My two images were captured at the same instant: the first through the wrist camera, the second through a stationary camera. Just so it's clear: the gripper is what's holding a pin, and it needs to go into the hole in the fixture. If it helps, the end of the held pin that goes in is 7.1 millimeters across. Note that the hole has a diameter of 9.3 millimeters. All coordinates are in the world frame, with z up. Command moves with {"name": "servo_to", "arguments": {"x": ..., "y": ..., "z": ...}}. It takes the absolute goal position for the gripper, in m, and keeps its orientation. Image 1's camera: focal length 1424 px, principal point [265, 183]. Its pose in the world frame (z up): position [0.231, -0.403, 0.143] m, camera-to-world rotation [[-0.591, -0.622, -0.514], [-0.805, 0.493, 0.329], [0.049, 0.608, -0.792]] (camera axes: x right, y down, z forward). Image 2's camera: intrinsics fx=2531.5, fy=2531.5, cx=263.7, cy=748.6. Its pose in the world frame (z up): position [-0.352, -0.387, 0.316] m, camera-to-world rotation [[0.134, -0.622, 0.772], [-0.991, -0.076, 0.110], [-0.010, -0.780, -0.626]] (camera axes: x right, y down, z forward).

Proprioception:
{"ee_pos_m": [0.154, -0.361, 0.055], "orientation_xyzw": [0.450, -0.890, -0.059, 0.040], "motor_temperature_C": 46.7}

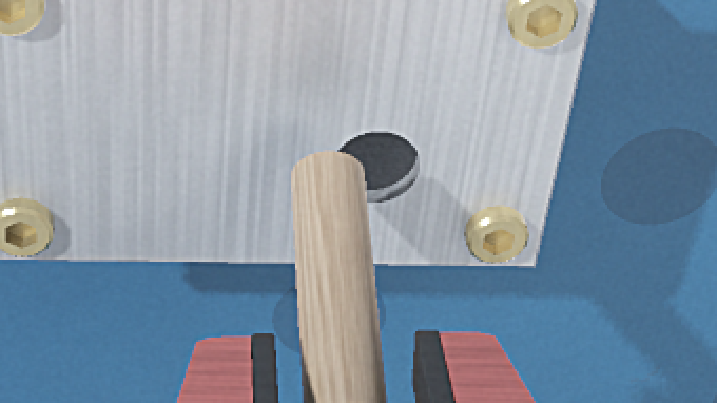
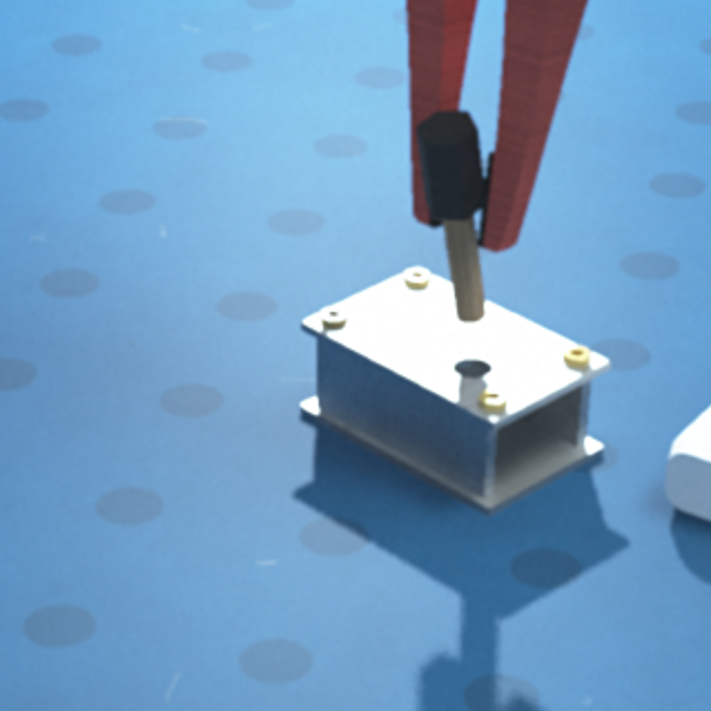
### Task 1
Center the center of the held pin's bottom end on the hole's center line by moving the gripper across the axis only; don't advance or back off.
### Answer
{"name": "servo_to", "arguments": {"x": 0.146, "y": -0.362, "z": 0.055}}
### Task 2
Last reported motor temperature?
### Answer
46.7 C
